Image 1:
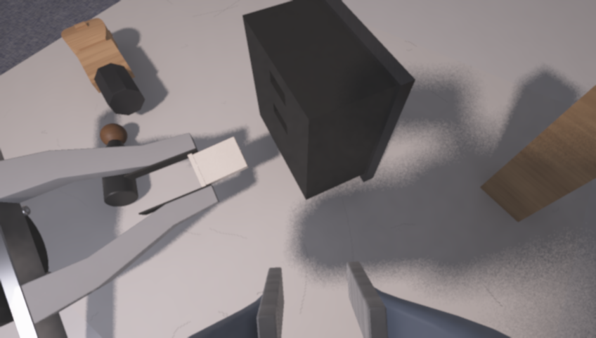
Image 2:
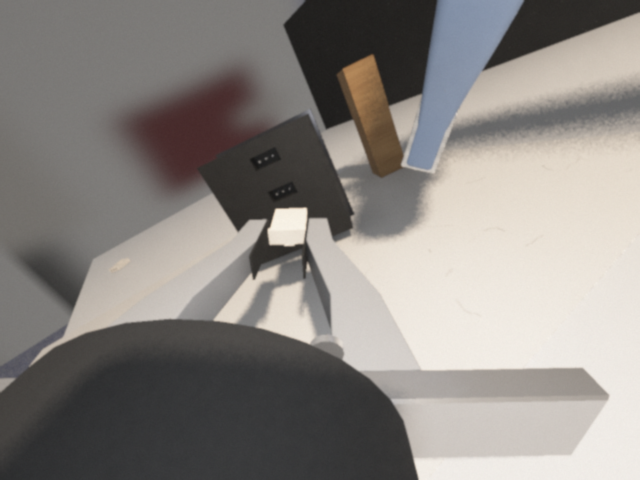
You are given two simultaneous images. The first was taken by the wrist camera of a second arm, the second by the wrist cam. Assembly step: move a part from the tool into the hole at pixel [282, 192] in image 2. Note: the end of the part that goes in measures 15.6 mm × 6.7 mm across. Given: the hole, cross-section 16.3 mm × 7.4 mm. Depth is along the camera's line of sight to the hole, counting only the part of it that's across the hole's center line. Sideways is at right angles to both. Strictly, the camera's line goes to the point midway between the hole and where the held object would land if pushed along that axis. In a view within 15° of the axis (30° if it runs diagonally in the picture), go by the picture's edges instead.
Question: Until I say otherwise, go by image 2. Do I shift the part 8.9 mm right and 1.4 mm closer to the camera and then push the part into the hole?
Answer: No. That move goes the wrong way. Tilt the part's tail end 4° left and 4° closer to the camera, pivoting on its leading end. Twist it 22° counterclockwise, as seen from its tail end. Shift the part 8.9 mm left and 1.4 mm closer to the camera. Then guide it straight in.
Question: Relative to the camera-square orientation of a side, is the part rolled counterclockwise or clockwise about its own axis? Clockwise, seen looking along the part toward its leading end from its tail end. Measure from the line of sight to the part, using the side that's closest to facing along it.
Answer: counterclockwise
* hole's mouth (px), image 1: [280, 118]
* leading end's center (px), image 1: [241, 152]
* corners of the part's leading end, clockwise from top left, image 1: [234, 136], [235, 139], [248, 167], [247, 165]
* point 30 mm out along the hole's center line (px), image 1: [221, 140]
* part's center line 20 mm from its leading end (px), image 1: [203, 169]
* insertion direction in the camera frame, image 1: [0.90, -0.38, 0.21]
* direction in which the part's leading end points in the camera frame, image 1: [0.90, -0.42, 0.13]
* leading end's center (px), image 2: [291, 214]
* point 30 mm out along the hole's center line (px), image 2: [274, 209]
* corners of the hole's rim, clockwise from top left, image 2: [267, 192], [292, 181], [298, 192], [273, 203]
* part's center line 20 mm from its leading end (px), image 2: [288, 233]
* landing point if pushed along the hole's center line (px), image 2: [296, 200]
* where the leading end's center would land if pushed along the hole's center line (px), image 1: [285, 135]
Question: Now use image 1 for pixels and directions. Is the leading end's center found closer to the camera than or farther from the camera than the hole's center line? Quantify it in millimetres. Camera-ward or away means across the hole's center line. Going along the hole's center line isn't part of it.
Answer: farther, 3.1 mm
